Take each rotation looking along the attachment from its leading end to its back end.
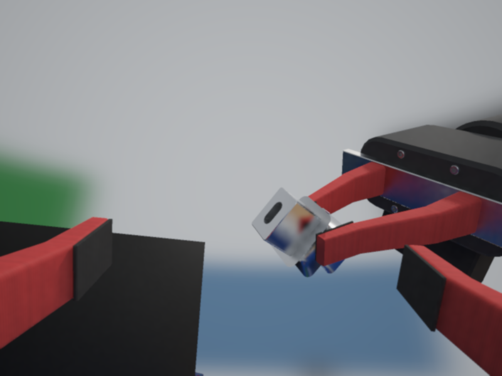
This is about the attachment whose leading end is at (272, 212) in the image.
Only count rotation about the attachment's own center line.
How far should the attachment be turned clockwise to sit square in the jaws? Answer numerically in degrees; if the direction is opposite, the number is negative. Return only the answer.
-8
